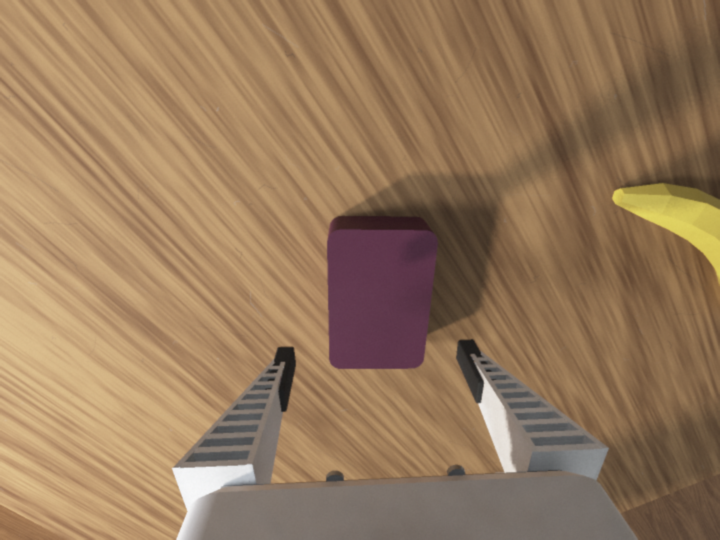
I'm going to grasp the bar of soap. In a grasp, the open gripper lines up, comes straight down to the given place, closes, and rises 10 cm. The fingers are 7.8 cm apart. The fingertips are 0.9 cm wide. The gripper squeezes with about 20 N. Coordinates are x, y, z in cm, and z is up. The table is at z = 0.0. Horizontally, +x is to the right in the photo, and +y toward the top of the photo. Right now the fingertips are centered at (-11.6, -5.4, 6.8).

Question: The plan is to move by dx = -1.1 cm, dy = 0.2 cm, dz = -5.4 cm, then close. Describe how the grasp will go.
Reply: A finger hits the bar of soap on the way in.

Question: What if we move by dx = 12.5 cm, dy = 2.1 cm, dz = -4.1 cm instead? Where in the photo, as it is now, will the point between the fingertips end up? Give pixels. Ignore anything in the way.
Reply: (587, 273)

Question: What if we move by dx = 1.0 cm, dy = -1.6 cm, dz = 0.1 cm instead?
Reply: (394, 378)

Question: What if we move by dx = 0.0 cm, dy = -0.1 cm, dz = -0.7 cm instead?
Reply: (375, 345)

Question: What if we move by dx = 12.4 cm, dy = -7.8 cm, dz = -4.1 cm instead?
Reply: (547, 403)
